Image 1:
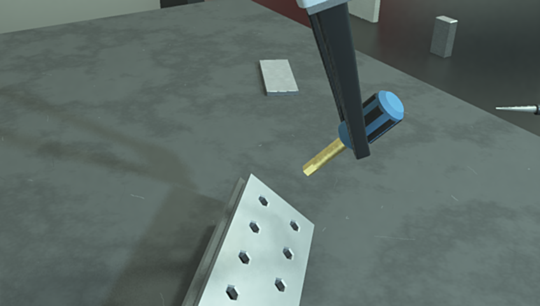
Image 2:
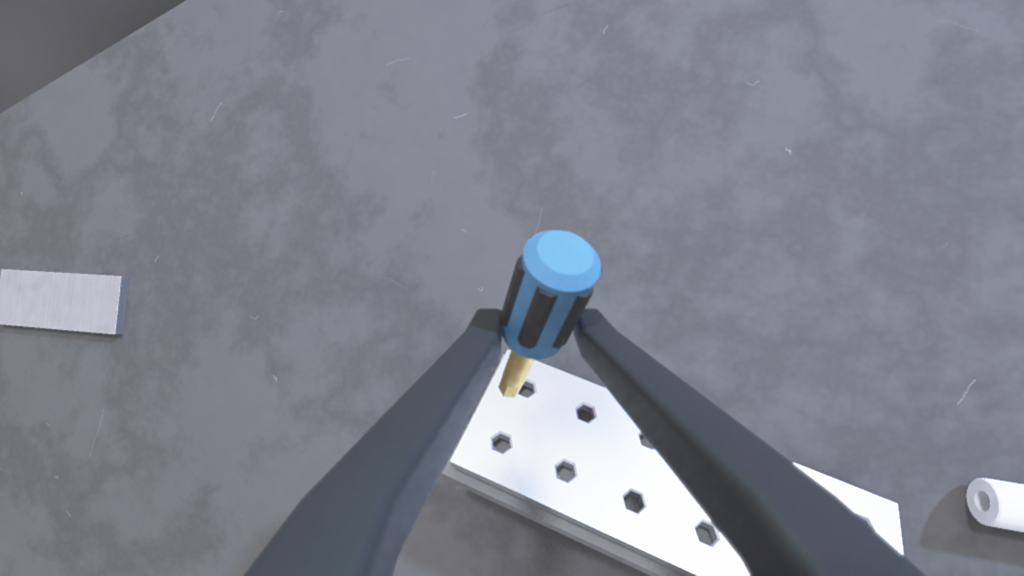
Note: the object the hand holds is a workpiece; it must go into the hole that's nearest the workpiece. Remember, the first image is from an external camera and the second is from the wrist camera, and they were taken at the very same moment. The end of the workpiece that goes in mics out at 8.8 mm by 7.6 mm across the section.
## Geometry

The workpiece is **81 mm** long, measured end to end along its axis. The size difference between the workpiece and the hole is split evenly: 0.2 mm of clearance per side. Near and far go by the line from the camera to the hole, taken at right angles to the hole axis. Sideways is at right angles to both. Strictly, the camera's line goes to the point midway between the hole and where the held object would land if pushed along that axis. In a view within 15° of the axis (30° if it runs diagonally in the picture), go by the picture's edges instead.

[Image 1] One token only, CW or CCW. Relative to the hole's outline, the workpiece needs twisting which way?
CW
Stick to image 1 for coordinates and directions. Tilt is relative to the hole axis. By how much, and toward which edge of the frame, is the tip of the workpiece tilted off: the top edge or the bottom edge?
2° toward the top edge
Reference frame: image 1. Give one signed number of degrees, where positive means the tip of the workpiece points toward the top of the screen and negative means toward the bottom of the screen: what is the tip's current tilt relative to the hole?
2
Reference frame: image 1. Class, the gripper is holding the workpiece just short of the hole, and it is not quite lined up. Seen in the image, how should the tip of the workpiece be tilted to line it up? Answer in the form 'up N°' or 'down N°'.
down 2°
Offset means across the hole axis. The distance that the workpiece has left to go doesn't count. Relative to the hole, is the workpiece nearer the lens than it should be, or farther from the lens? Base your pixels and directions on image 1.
Farther
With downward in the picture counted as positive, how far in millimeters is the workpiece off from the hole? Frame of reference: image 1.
+4 mm
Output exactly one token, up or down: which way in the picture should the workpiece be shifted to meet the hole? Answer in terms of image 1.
up
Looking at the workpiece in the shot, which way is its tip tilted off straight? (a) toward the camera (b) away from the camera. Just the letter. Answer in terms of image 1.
b
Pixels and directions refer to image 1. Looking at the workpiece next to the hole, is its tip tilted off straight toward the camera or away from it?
Its tip is tilted off away from the camera.
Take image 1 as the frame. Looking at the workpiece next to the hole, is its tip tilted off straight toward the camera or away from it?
Its tip is tilted off away from the camera.
